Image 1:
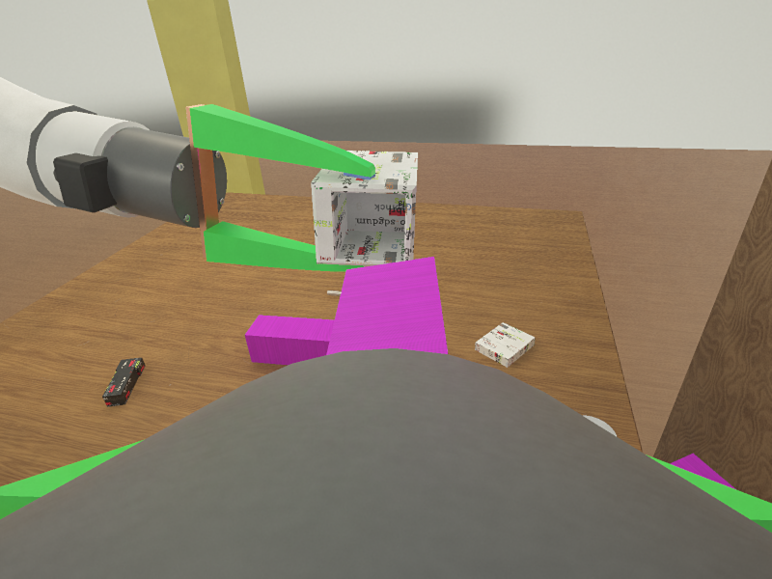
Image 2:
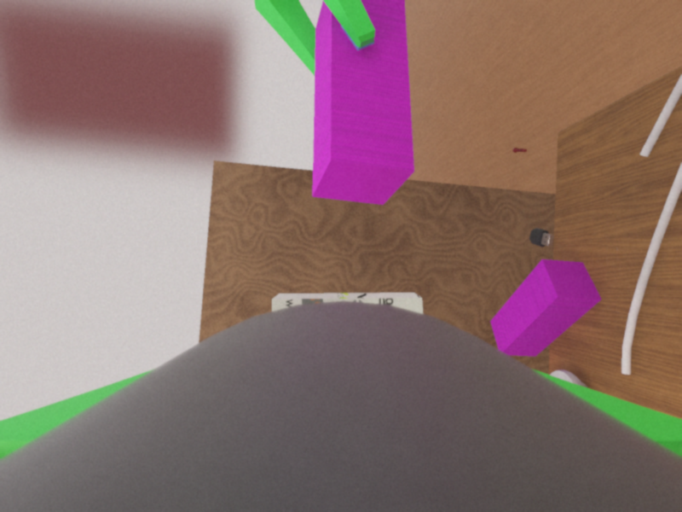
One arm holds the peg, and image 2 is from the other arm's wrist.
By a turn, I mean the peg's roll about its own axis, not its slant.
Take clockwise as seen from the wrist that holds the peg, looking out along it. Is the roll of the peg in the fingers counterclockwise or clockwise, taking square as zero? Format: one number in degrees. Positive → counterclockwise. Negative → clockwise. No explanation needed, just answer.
11
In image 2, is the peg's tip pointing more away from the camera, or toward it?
toward
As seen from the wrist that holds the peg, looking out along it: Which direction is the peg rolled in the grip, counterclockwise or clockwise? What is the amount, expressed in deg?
counterclockwise, 11°
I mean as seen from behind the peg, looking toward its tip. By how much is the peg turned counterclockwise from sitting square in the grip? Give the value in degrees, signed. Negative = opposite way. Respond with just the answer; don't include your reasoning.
11
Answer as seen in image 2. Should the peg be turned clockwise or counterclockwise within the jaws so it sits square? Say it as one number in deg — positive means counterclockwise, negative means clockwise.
11
